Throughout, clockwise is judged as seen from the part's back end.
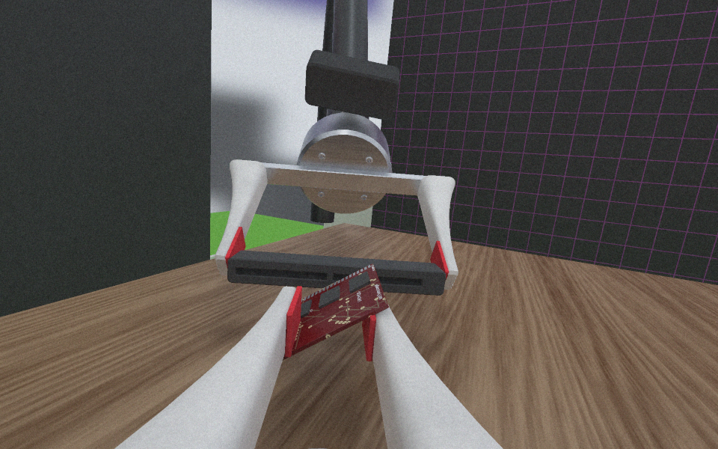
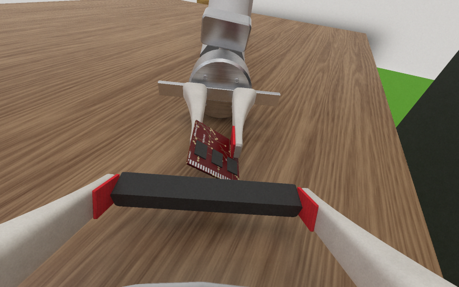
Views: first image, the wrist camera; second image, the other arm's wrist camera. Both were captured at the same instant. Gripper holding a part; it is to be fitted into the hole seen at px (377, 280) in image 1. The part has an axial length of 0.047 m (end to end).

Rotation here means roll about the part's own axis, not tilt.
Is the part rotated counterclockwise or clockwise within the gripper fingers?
counterclockwise

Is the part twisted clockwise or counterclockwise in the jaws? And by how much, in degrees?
counterclockwise, 32 degrees
